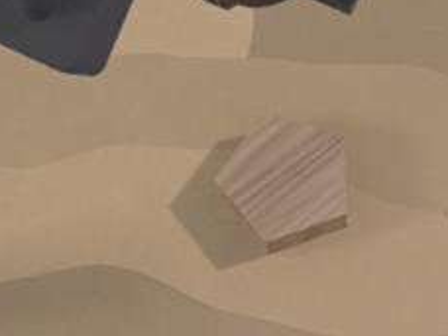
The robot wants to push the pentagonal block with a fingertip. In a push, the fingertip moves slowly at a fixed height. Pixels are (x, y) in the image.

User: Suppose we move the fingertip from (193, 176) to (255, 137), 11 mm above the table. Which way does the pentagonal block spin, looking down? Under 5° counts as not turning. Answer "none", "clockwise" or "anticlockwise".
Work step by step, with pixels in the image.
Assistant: In the image, it goes mostly right.
The center of mass is at (287, 183).
The push's line passes above the center of mass.
Pushing right, above the center of mass, turns it clockwise.
Answer: clockwise
